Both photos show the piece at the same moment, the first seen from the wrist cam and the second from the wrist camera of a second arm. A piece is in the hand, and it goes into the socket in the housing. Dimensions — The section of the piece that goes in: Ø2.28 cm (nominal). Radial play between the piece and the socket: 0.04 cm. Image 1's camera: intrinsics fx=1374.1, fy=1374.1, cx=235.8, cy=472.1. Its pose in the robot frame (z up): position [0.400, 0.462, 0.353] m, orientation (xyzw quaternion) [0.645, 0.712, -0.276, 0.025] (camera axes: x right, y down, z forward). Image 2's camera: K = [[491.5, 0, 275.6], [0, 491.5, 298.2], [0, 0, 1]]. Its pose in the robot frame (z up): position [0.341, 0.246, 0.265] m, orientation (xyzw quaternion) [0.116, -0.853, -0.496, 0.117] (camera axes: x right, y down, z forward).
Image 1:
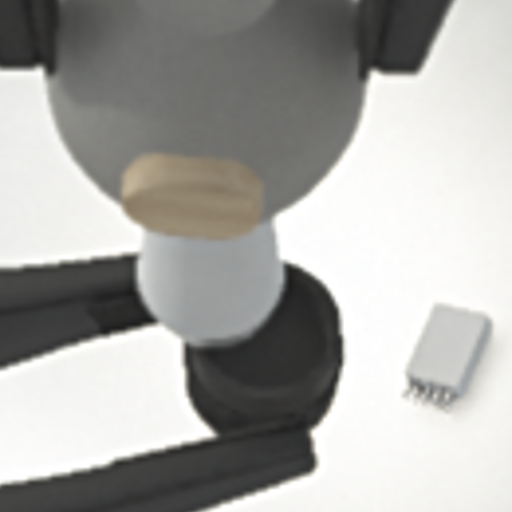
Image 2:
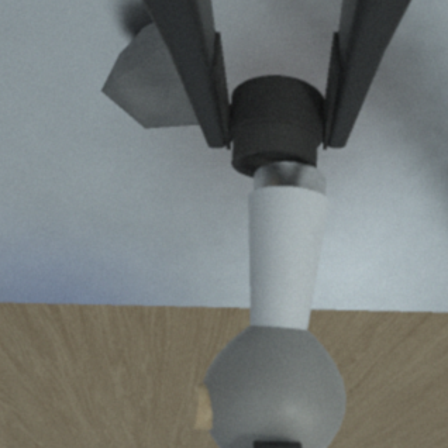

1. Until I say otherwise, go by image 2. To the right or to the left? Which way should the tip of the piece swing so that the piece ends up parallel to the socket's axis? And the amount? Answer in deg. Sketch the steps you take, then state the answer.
Tip at (290, 175)
50 mm back along its center line: (278, 334)
If it were straight, that would be at (282, 335)
The difference has a component of 3.9 px to the left
At about 3.29 px/mm, that's 3.9 / 3.29 = 1.2 mm
Its back end leans asin(1.2 / 50) = 1° that way, so its tip points to the right
Answer: 1° left

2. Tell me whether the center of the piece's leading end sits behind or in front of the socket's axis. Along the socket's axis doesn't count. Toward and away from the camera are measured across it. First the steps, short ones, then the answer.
Image 2: tip at (290, 175), socket at (274, 167)
Image 1: tip at (211, 291), socket at (267, 326)
Let g be the gap along the axis, d the offset away from image 2's camera, and s the offset to the right in image 2
s ≈ 5.6 mm
In image 2 it looks 2.3 mm out along the axis: 0.94 g + 0.34 d - 0.01 s = 2.3
In image 1 it looks -10.7 mm across the axis (right is positive): 0.97 d - 0.26 s = -10.7
Solving: g = 6.0 mm, d = -9.5 mm
Answer: in front

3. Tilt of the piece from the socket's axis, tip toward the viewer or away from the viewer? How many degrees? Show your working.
If it were straight, the piece would be seen about 71° from end-on
It's seen about 70° from end-on
Its back end leans 71 - 70 = 1° toward the viewer, so its tip points away from the viewer
Answer: 1° away
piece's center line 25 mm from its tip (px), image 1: (210, 226)
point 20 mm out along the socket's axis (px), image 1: (272, 276)
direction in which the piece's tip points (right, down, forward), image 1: [-0.01, 0.30, 0.96]
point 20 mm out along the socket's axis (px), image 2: (270, 225)
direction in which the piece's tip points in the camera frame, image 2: [0.08, -0.99, 0.11]
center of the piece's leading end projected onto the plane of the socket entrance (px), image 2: (291, 157)
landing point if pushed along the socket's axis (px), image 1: (211, 305)
